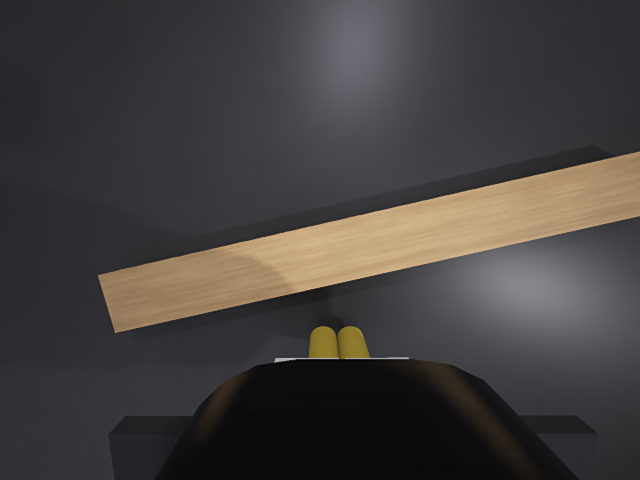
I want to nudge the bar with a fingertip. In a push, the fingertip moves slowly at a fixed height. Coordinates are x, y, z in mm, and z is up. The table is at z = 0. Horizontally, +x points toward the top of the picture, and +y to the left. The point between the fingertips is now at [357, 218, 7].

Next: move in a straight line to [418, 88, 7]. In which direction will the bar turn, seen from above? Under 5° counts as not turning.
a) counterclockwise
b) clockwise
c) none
c

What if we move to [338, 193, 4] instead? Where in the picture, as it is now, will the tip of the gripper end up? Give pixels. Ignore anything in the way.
[384, 371]
